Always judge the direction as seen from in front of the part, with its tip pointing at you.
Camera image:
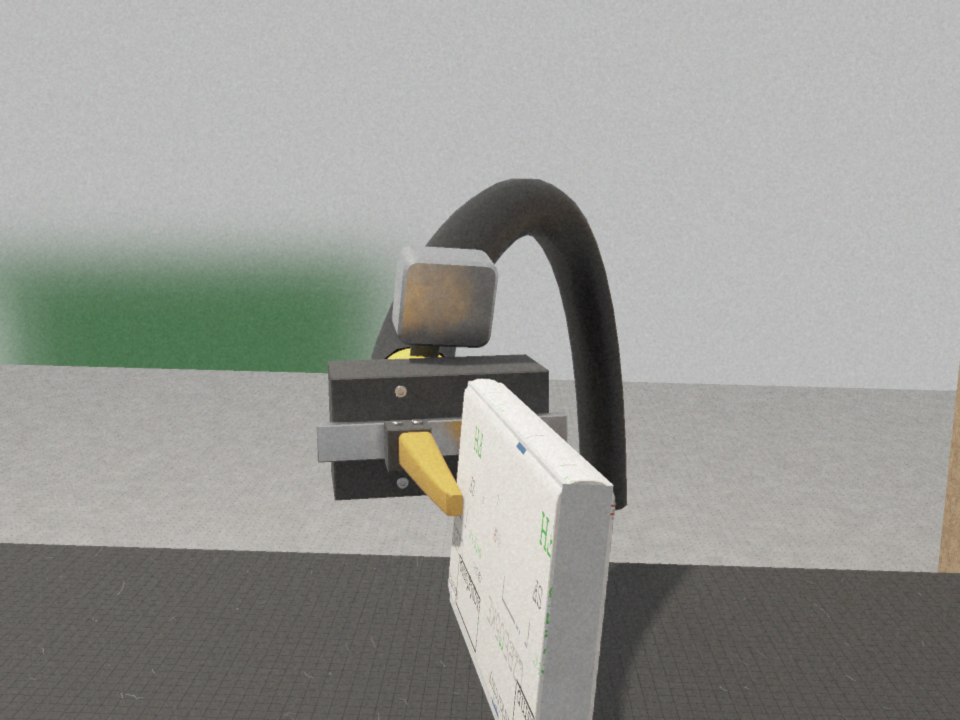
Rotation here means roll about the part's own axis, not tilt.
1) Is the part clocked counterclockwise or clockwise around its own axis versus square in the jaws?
clockwise
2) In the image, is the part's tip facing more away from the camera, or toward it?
toward
